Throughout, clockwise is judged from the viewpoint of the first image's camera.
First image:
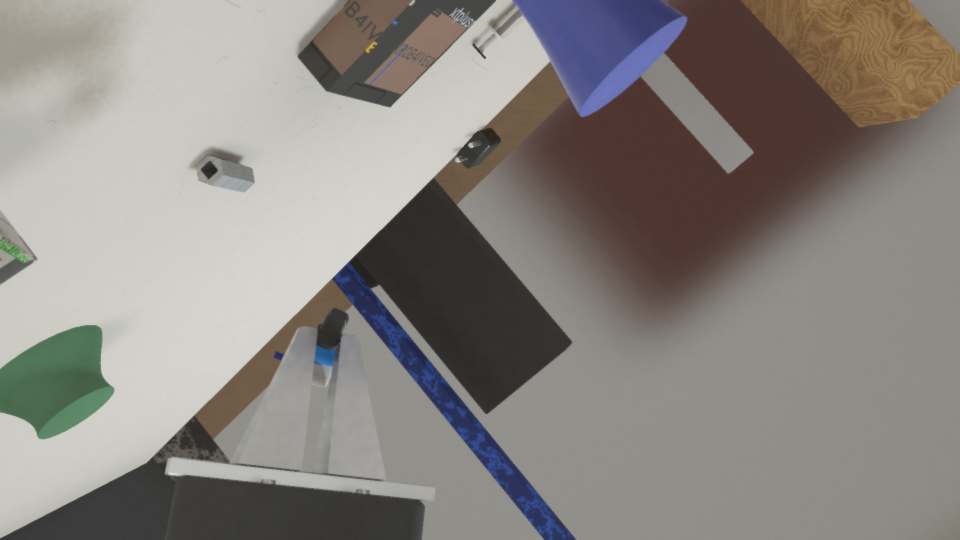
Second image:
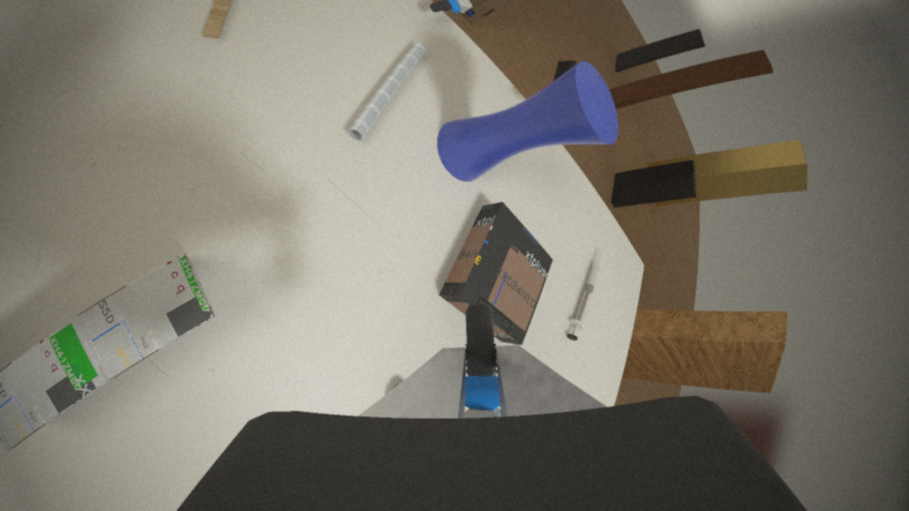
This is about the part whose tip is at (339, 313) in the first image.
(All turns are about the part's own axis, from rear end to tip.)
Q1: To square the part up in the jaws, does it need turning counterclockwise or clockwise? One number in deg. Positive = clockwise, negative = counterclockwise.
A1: -17
